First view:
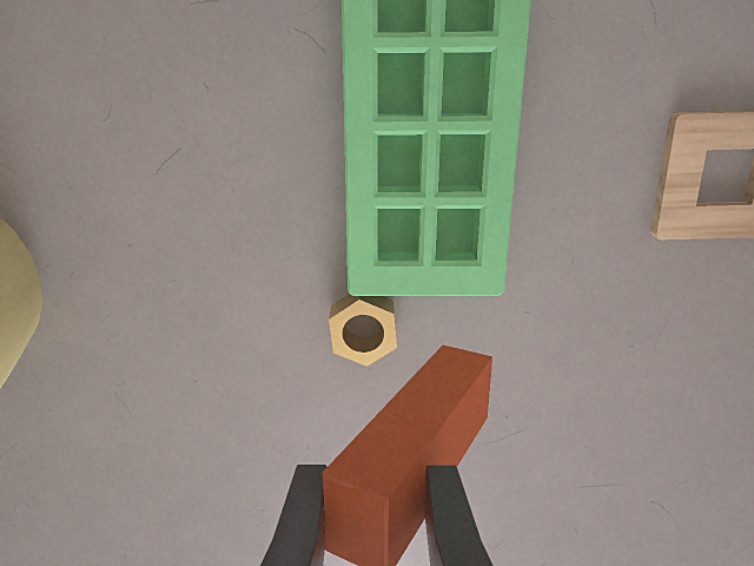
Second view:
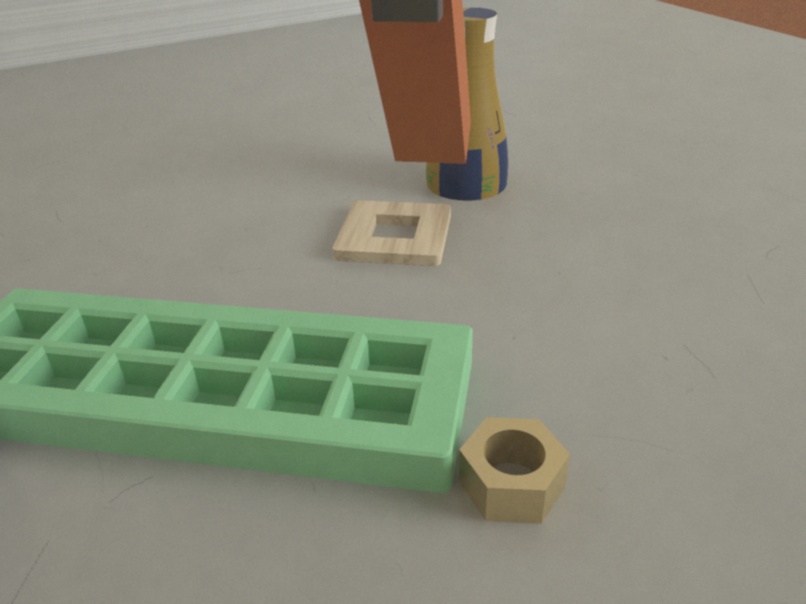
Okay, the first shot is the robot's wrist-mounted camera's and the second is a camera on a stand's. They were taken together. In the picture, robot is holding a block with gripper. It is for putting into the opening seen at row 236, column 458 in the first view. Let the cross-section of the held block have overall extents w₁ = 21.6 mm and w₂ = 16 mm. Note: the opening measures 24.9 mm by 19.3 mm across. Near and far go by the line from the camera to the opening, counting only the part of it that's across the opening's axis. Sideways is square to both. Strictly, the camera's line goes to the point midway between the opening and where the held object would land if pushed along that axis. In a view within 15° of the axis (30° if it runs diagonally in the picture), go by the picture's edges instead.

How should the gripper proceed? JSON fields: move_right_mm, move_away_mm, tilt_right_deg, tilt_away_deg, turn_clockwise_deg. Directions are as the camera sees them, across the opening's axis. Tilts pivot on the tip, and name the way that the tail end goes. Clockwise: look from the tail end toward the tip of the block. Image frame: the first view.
{"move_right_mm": 15.3, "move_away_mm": -13.9, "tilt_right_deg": 26, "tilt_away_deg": 12, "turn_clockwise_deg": 0}
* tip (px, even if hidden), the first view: [465, 380]
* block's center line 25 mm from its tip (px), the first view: [434, 421]
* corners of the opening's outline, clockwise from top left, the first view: [437, 209], [481, 209], [477, 262], [435, 262]
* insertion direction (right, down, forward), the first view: [0.02, -0.37, 0.93]
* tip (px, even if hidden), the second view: [433, 142]
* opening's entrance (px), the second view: [392, 353]
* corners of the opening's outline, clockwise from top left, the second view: [367, 336], [427, 341], [419, 372], [356, 366]
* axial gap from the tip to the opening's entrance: 93 mm
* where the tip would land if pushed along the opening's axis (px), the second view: [435, 372]
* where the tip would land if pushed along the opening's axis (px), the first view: [436, 274]
